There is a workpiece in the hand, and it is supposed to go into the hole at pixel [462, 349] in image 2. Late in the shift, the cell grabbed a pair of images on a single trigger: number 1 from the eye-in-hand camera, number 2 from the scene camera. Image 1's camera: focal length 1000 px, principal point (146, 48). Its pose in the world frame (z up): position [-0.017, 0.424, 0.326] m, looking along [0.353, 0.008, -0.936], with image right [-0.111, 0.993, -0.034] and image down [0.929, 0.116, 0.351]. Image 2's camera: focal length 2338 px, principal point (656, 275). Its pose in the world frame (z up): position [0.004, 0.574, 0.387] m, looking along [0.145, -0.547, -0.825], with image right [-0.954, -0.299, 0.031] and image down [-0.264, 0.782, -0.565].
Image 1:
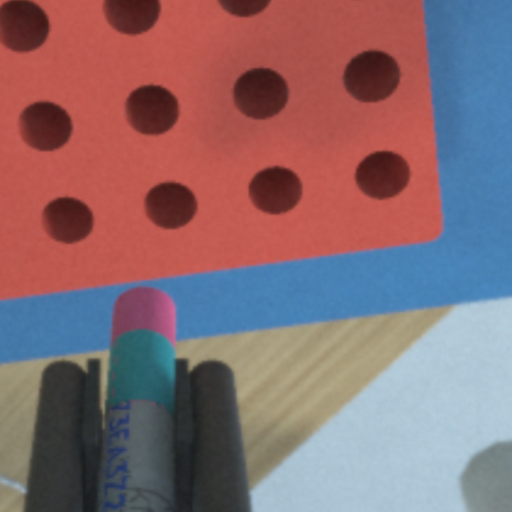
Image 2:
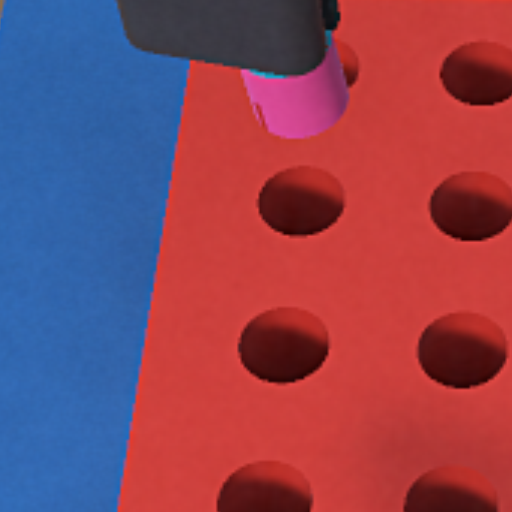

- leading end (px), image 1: (144, 309)
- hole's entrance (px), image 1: (151, 110)
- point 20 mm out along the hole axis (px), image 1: (148, 154)
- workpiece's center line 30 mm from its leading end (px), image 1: (138, 454)
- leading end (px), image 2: (302, 103)
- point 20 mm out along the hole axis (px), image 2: (456, 258)
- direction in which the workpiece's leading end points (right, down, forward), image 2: [0.07, 0.58, 0.81]
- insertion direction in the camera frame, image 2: [-0.03, 0.56, 0.82]
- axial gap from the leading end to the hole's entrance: 45 mm
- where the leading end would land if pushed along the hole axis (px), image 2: (335, 327)
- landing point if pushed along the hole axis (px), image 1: (151, 181)
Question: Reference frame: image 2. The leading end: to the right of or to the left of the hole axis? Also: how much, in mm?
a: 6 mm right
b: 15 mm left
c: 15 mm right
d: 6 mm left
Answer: b
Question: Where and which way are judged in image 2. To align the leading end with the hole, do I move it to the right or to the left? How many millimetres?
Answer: right, 15 mm
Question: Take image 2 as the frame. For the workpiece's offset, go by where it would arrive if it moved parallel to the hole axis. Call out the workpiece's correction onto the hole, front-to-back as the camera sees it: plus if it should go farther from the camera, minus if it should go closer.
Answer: -5 mm
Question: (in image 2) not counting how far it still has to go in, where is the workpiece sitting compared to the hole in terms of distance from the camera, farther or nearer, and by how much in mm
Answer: farther, 5 mm
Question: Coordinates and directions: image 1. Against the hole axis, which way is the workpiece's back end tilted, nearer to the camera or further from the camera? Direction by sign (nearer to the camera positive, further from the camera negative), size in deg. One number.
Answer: -6.0
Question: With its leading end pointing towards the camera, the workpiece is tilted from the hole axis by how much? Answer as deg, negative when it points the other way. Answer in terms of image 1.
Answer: 6.0
